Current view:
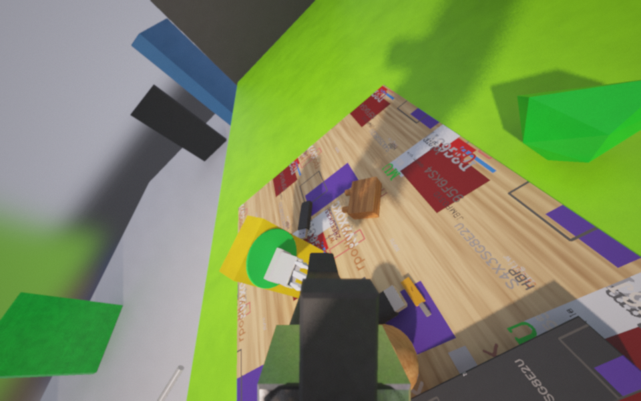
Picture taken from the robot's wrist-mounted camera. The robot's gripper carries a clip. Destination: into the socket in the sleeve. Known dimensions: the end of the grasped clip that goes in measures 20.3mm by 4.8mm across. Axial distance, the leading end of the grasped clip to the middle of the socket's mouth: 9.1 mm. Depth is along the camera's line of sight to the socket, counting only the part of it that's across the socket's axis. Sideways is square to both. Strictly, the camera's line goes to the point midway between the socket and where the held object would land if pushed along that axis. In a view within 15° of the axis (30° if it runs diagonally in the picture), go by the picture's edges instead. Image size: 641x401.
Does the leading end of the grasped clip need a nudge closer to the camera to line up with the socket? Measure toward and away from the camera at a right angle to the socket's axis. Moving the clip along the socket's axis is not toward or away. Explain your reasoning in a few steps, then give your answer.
Tip at (295, 273), socket at (294, 272)
Gap along the axis ≈ 9.1 mm
Pushed straight in, it lands at (287, 269)
Its miss has a component of 7.6 px closer to the camera
Scale that way ≈ 0.88 px/mm
Offset = 7.6 / 0.88 = 8.6 mm
Final answer: no
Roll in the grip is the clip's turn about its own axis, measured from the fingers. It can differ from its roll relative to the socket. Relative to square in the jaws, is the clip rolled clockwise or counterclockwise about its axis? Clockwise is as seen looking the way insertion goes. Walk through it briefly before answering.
Across its tip, its midline runs from (292, 285) to (297, 261)
Square in the fingers, that would run from (295, 284) to (295, 261)
So it's rolled about 15° clockwise
Final answer: clockwise
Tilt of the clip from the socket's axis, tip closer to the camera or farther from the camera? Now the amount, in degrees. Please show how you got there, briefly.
If it were straight, the clip would be seen about 45° from end-on
It's seen about 38° from end-on
Its tail end leans 45 - 38 = 7° closer to the camera, so its tip points farther from the camera
Final answer: 7° farther
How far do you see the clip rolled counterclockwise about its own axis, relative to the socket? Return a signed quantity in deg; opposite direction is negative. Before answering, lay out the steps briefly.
Across its tip, its midline runs from (292, 285) to (297, 261)
Matched to the socket, that would run from (290, 284) to (300, 261)
So it's rolled about 14° counterclockwise
Final answer: 14
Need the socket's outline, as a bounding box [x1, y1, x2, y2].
[287, 259, 301, 286]
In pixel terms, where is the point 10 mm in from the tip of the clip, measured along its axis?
(302, 276)
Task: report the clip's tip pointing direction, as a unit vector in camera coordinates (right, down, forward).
[-0.64, -0.03, 0.77]
